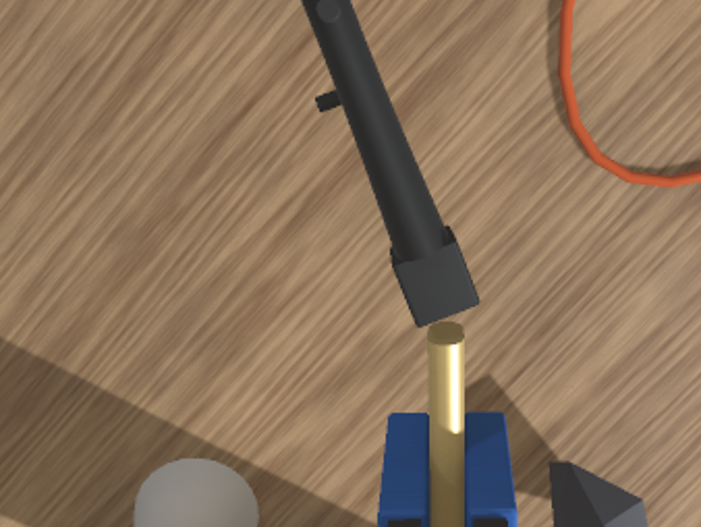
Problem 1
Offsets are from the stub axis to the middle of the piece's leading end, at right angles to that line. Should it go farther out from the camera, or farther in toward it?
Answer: Farther in toward the camera, 1.9 mm.
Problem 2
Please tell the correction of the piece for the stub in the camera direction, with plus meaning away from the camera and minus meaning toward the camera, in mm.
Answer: -1.9 mm
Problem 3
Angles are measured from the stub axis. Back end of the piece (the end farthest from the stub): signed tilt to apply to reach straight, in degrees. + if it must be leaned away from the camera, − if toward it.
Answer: -5°
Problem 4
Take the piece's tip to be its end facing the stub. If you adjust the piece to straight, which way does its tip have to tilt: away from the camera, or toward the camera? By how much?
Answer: Away from the camera, 5 degrees
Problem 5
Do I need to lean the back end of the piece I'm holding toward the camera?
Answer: Yes.
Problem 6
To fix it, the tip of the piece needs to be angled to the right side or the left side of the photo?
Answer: It needs to be angled to the left side.
